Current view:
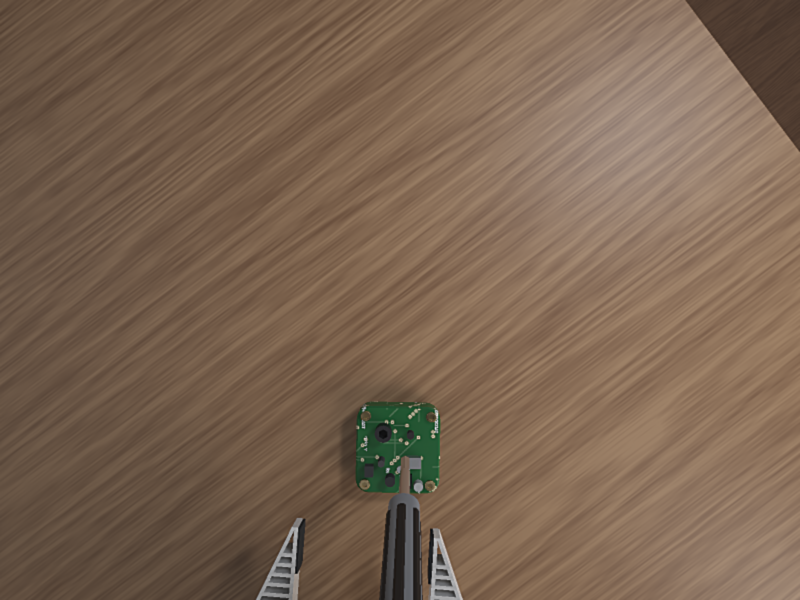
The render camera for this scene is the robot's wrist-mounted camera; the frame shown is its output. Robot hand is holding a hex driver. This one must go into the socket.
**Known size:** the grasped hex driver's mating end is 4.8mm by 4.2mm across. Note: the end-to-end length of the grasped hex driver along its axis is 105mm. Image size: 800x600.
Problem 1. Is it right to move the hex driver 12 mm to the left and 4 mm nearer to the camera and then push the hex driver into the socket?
Not yet. Swing the hex driver's tail end 14.7° nearer to the camera, pivoting on its tip. Then make that move, and slide it straight in.
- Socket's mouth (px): x=383, y=434
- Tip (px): x=405, y=459
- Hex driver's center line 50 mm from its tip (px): x=403, y=535
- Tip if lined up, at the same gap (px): x=381, y=450
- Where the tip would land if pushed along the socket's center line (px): x=404, y=442
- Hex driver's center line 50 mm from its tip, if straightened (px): x=406, y=505
